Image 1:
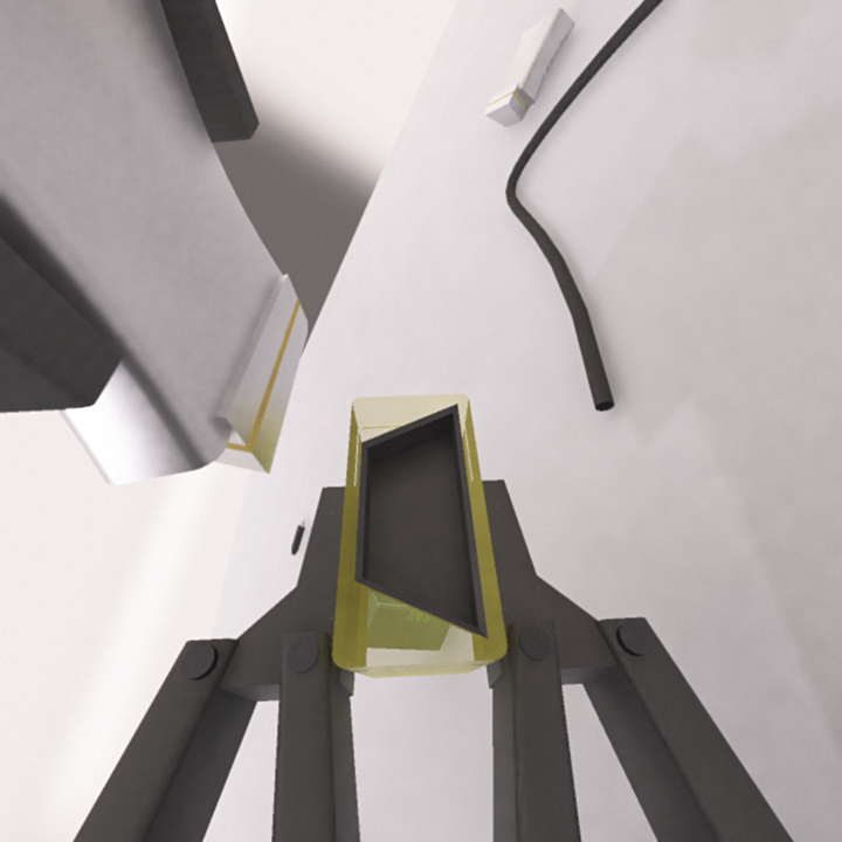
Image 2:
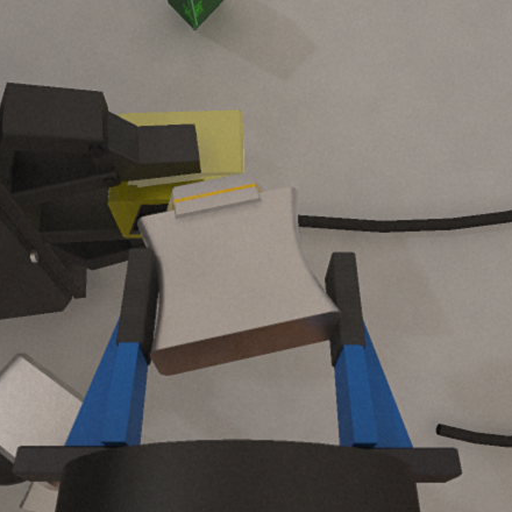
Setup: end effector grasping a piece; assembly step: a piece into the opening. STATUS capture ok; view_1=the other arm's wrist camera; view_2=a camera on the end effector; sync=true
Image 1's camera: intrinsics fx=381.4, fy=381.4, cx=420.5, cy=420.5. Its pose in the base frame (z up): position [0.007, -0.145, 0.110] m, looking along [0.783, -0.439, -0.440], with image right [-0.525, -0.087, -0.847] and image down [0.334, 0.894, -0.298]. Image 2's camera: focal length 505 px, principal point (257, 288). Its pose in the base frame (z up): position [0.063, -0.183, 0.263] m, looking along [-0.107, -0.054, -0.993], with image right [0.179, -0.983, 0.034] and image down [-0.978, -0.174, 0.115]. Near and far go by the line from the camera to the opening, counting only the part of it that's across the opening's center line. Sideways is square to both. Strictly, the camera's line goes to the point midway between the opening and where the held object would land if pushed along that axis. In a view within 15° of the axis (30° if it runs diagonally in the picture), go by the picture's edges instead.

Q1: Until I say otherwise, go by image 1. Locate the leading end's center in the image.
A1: (247, 396)

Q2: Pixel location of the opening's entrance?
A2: (414, 501)

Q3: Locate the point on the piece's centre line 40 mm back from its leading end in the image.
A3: (44, 82)

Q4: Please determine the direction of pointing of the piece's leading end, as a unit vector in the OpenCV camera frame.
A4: [0.17, 0.70, 0.69]

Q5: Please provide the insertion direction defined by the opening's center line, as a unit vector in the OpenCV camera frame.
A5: [0.00, 0.58, 0.81]

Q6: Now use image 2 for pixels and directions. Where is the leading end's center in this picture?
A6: (215, 198)

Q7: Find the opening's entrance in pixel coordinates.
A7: (180, 218)

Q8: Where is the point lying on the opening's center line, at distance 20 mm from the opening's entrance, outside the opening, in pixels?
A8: (178, 267)

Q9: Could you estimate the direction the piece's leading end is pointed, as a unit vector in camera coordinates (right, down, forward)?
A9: [-0.21, -0.80, 0.56]

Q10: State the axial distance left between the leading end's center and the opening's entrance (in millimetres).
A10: 11.4 mm

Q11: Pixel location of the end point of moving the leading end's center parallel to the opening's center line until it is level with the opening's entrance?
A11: (216, 168)

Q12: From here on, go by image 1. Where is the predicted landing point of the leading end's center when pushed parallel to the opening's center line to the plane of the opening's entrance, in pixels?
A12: (269, 434)

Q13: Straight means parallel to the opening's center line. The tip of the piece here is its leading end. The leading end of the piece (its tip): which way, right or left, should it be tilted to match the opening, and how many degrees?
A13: Left, 5°

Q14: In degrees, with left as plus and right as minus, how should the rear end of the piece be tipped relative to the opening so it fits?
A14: -5°

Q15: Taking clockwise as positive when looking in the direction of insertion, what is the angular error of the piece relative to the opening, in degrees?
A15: -3°

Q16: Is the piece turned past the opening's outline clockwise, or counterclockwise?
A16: counterclockwise

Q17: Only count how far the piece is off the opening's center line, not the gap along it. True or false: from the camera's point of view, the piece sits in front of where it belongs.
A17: False

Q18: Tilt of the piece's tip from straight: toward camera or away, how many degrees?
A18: Toward, 13°

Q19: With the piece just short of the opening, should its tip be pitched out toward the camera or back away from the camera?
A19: Back away from the camera
